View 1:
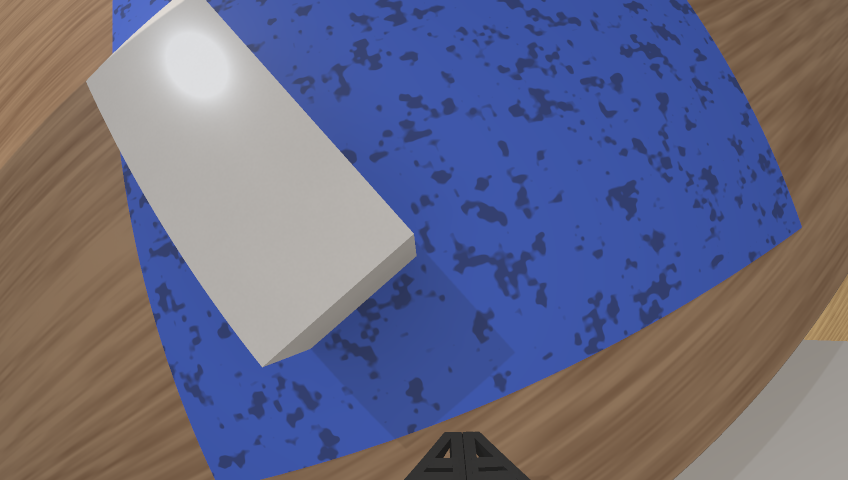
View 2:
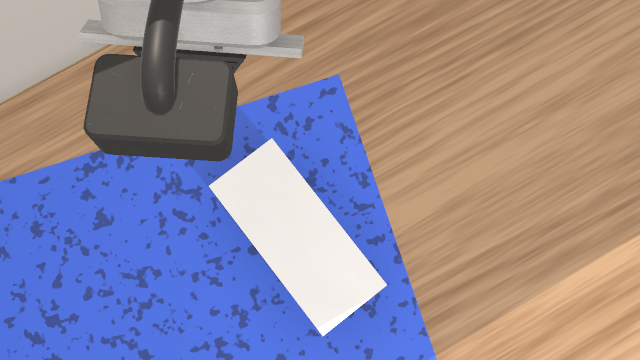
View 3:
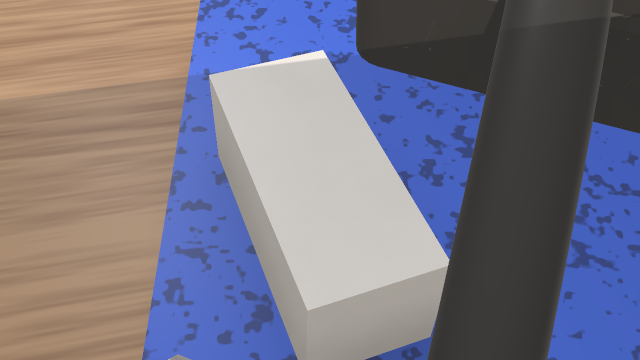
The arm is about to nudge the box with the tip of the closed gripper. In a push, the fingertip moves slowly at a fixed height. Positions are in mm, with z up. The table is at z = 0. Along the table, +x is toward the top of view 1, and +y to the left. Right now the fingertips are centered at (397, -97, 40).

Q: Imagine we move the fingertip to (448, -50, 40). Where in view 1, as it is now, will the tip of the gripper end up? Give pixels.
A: (273, 229)

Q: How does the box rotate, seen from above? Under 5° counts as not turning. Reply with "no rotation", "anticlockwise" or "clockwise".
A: no rotation

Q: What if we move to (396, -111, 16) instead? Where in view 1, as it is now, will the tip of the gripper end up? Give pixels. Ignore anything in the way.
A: (501, 415)

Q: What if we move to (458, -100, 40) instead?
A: (473, 190)
